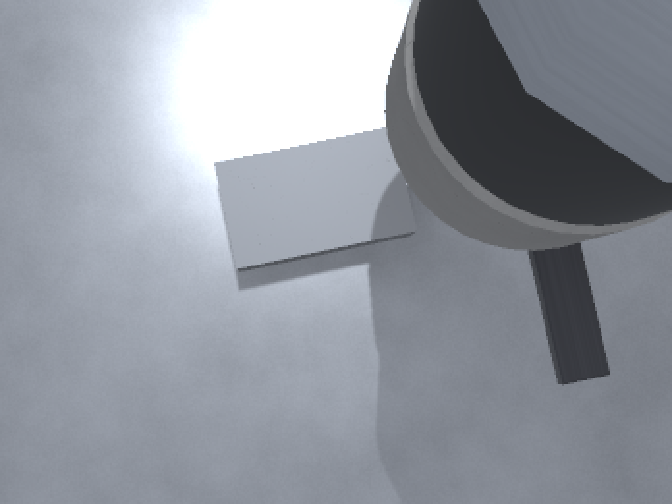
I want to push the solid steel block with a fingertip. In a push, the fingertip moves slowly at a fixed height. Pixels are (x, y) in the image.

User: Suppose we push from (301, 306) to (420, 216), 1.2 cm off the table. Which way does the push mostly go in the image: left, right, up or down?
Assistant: right

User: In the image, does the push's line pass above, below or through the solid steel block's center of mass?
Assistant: Below it

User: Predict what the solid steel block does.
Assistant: It slides, and turns counterclockwise by about 15° (seen from above).
